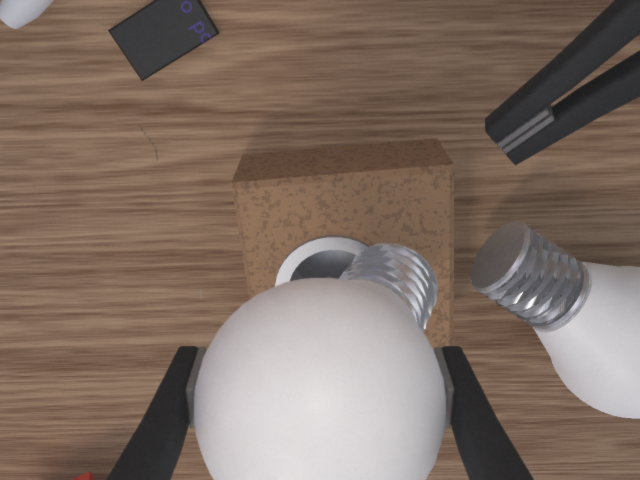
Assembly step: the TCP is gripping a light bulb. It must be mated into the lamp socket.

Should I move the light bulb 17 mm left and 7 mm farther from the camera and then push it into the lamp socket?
No. Swing the light bulb's rear end 21° right and 5° farther from the camera, pivoting on its leading end. Then make that move, and guide it straight in.
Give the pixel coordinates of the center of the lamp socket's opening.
x=333, y=290
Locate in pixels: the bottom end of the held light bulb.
x=393, y=283
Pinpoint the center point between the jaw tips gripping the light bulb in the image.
x=320, y=365
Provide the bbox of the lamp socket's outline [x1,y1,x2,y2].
[288, 249, 378, 328]
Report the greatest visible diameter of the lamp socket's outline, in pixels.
90
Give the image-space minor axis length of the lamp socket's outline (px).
79
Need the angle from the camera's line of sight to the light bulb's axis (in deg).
30
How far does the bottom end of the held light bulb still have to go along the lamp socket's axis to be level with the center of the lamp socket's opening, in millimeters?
14 mm
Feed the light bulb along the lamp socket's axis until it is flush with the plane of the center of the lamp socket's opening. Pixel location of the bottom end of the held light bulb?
x=388, y=261
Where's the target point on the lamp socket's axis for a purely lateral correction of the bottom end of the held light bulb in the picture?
x=334, y=314
